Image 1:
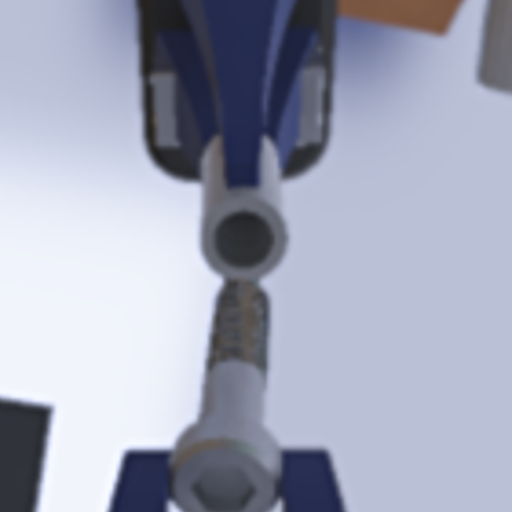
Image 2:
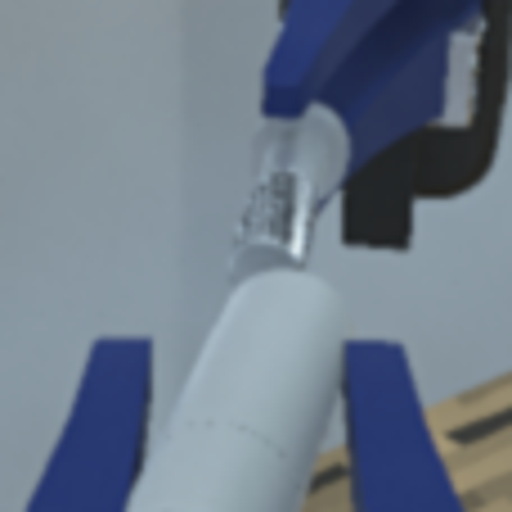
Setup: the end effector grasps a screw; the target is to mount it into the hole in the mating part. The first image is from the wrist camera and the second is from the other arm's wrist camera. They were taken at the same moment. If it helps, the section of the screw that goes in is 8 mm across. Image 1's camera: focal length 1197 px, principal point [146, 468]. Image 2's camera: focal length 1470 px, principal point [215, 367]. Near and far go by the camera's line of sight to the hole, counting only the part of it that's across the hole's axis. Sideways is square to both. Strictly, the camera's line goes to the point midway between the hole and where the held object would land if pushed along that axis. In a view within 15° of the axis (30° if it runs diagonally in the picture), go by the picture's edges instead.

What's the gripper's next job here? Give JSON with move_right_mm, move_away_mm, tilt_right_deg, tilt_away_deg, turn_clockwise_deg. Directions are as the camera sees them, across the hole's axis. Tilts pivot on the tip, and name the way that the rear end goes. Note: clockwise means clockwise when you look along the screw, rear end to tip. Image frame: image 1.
{"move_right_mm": 0.4, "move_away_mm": -4.9, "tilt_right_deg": 4, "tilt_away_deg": -5, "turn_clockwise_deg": 0}
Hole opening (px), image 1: [243, 240]
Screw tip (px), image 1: [242, 302]
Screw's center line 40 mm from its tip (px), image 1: [225, 468]
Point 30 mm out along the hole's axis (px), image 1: [246, 319]
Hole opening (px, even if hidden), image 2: [288, 330]
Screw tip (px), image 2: [264, 274]
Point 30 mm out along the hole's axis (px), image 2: [339, 209]
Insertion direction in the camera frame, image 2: [-0.23, 0.48, -0.85]
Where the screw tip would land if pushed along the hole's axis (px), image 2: [239, 327]
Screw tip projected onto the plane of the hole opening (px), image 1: [241, 272]
